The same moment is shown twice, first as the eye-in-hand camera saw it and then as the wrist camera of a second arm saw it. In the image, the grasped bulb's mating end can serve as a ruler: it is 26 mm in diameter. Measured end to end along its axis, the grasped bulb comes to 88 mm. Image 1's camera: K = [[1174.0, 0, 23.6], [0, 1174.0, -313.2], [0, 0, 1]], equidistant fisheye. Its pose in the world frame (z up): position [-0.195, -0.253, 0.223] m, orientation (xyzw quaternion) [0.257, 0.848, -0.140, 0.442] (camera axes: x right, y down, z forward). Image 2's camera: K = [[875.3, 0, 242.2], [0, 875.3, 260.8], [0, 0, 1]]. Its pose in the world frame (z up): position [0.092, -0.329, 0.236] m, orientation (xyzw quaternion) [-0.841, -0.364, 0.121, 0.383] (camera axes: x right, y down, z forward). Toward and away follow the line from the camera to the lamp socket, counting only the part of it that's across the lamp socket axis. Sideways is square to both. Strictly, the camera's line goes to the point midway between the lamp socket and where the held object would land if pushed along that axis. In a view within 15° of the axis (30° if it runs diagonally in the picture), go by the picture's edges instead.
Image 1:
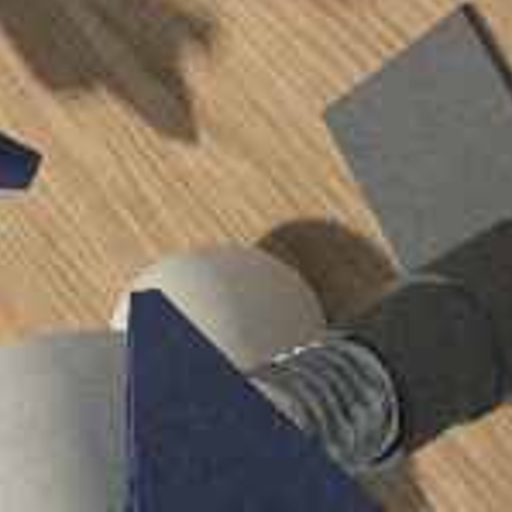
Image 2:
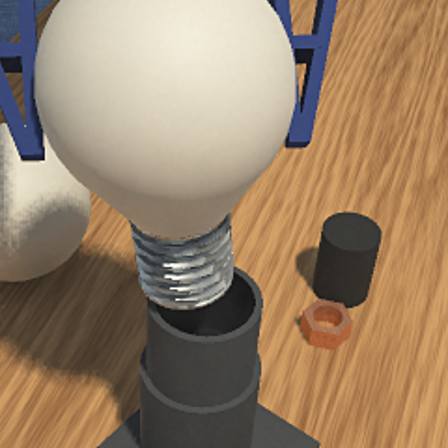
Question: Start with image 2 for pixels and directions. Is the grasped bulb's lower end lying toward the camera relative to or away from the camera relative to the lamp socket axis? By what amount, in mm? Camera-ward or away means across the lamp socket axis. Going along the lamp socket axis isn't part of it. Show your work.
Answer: Image 2: leading end at (186, 277), lamp socket at (205, 298)
Image 1: leading end at (346, 401), lamp socket at (348, 403)
Let g be the gap along the axis, d the offset away from image 2's camera, and s the offset to the right in image 2
s ≈ -5.3 mm
In image 2 it looks 5.5 mm out along the axis: 0.7 g + 0.71 d + 0.01 s = 5.5
In image 1 it looks 0.0 mm out along the axis: 0.75 g - 0.34 d + 0.57 s = 0.0
Solving: g = 5.2 mm, d = 2.7 mm
Answer: 2.7 mm away

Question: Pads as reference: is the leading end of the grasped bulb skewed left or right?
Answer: Right

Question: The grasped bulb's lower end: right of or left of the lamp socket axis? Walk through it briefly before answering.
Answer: Leading end at (186, 277), lamp socket at (205, 298)
Gap along the axis ≈ 5.2 mm
Pushed straight in, it lands at (186, 291)
Its miss has a component of 19.5 px left
Scale that way ≈ 3.69 px/mm
Offset = 19.5 / 3.69 = 5.3 mm
Answer: Left

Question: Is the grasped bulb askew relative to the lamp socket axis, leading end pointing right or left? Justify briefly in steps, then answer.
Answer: Leading end at (186, 277)
50 mm back along its center line: (170, 121)
If it were straight, that would be at (193, 120)
The difference has a component of 22.8 px left
At about 4.38 px/mm, that's 22.8 / 4.38 = 5.2 mm
Its back end leans asin(5.2 / 50) = 6° that way, so its leading end points right
Answer: Right
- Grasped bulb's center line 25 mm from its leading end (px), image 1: (251, 443)
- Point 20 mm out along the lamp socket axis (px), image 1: (273, 444)
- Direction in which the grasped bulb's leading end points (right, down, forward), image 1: [0.81, 0.12, 0.57]
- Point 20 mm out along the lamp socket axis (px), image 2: (208, 243)
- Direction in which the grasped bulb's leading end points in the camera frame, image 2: [0.03, 0.72, 0.69]
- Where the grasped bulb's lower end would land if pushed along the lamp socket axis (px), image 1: (365, 390)
